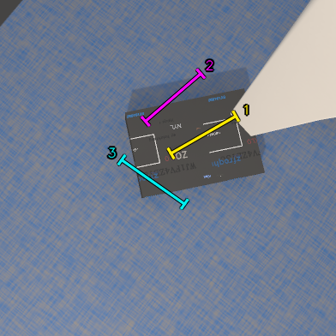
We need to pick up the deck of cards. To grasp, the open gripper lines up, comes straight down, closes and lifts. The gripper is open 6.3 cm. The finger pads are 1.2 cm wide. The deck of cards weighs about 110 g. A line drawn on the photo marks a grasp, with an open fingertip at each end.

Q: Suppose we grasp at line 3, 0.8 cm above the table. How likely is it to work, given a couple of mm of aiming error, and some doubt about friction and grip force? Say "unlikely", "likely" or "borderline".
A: unlikely
